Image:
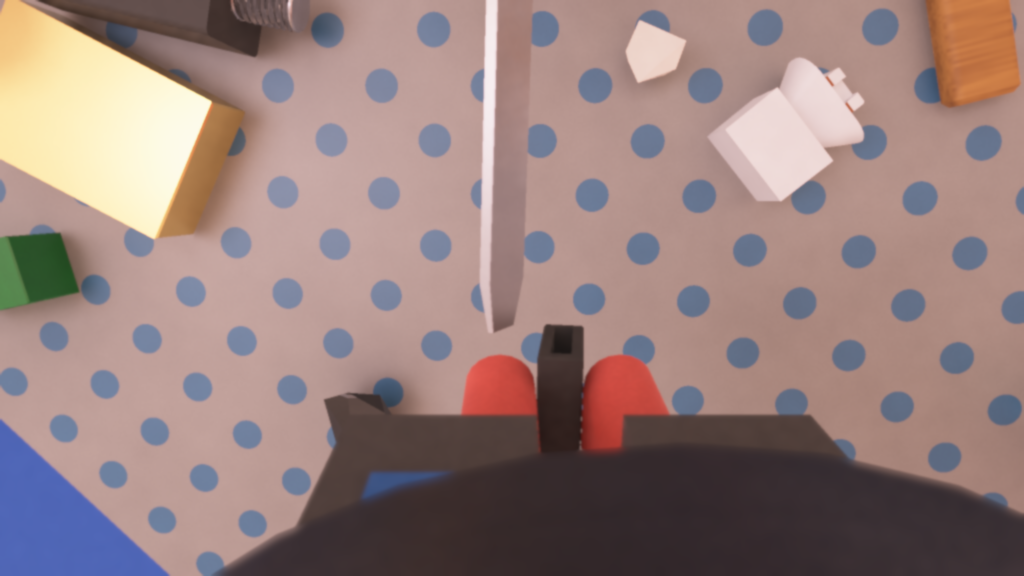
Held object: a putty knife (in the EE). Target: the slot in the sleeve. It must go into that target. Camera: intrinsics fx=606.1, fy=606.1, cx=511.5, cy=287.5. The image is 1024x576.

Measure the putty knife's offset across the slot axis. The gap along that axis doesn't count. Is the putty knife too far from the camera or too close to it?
Too close to the camera, by 2.8 mm.
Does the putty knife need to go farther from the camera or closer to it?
Farther from the camera, by 2.8 mm.
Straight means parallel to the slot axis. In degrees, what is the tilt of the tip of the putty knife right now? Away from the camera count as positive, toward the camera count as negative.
-6°
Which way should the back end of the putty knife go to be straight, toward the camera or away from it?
Toward the camera, by 6°.
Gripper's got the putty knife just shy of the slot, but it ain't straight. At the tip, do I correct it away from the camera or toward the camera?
Away
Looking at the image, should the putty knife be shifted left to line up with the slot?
No
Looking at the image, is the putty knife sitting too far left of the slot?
Yes
